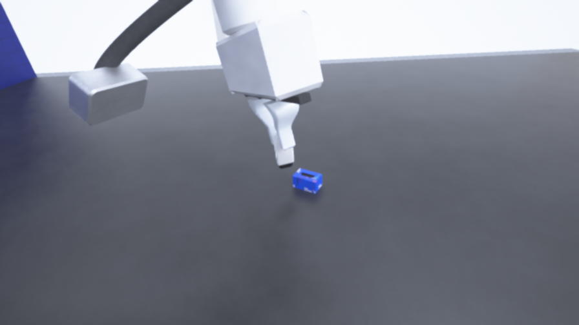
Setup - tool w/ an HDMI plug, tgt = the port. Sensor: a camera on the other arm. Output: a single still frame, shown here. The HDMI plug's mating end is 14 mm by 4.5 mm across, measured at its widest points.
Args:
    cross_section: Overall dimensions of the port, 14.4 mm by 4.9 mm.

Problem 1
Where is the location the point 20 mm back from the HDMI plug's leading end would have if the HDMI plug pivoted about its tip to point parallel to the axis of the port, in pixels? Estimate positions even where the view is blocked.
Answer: (285, 148)
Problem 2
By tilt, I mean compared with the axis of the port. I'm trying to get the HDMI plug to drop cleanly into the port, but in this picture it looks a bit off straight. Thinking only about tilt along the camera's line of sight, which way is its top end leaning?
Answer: Toward the camera
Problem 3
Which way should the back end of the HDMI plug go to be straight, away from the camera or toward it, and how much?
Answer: Away from the camera, 19 degrees.
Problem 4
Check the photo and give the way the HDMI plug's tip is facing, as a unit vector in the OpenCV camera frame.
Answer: [0.08, 0.64, 0.77]
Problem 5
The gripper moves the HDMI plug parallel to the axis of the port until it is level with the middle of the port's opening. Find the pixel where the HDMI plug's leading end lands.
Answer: (286, 176)
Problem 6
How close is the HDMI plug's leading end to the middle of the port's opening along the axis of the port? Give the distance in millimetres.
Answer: 12.1 mm
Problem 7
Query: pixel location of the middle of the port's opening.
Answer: (307, 175)
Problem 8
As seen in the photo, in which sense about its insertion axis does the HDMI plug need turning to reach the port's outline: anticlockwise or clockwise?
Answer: clockwise
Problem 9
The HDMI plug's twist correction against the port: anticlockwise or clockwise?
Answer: The twist correction is clockwise.
